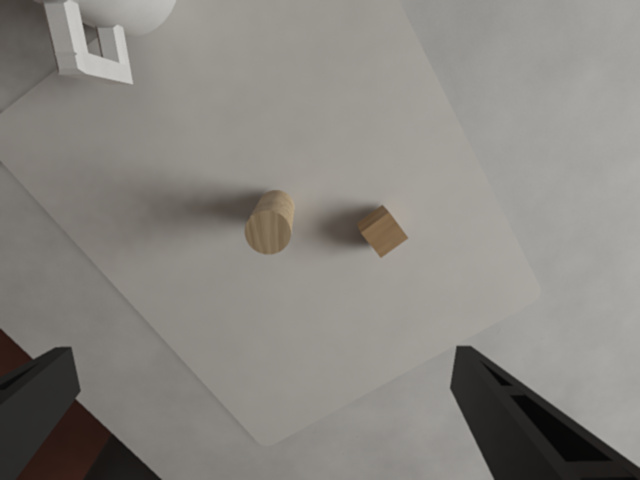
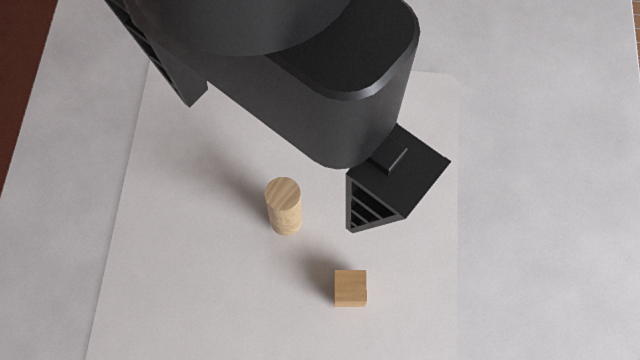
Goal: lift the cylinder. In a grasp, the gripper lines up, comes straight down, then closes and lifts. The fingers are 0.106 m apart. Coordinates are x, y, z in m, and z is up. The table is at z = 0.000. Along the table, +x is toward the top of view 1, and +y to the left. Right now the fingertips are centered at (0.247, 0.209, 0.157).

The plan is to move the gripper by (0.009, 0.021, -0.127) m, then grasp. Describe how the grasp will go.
It's held firmly, and lifts cleanly.
